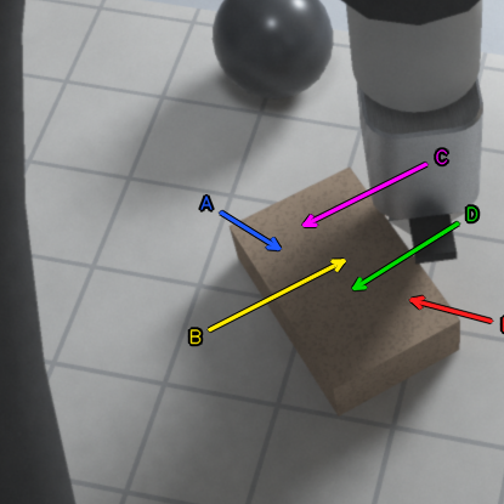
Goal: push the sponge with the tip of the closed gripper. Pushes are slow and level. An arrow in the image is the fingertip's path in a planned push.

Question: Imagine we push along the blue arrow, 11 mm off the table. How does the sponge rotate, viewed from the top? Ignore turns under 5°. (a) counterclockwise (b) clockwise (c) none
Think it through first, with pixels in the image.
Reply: The push goes from (221, 212) to (278, 248).
In the image, it goes mostly right.
The center of mass is at (344, 287).
The push's line passes through the center of mass.
Pushing right, through the center of mass, slides it with almost no turn.
Answer: c
